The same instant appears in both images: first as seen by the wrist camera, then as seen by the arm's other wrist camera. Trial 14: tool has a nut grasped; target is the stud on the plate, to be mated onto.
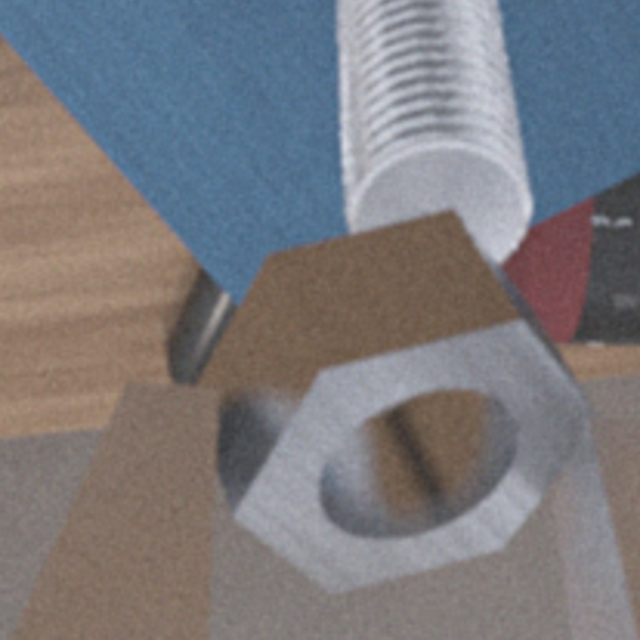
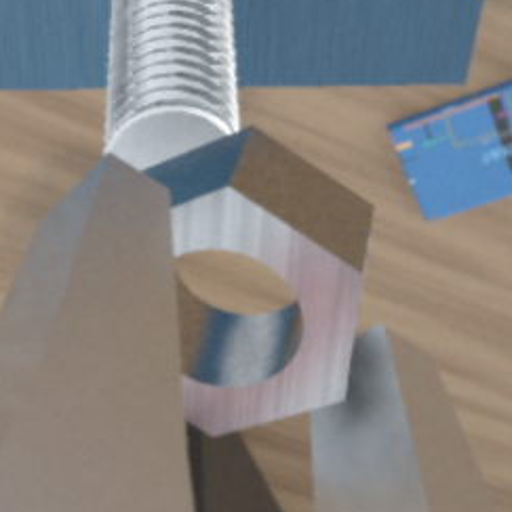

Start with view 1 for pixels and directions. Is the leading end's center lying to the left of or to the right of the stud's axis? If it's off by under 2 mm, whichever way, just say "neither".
left
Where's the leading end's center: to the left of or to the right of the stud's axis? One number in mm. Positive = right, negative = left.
-7
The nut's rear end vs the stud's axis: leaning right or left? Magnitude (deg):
right, 16.5°
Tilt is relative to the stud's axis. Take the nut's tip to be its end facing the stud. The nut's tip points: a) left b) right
a
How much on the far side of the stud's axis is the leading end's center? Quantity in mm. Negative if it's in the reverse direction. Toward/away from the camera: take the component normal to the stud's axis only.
2
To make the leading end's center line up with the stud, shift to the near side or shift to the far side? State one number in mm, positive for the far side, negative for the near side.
-2
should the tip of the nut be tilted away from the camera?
yes
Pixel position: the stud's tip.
(438, 220)
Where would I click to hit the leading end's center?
(362, 351)
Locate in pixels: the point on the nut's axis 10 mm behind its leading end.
(403, 435)
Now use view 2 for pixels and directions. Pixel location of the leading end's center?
(243, 251)
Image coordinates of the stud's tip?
(172, 163)
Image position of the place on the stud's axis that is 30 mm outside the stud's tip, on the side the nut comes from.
(174, 356)
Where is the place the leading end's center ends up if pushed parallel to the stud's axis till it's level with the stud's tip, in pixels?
(238, 171)
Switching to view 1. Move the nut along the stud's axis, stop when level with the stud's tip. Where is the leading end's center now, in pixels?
(357, 250)
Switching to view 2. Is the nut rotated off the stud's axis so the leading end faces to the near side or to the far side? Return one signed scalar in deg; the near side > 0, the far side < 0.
-12.2
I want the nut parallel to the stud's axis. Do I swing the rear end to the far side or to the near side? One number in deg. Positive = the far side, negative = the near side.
12.2
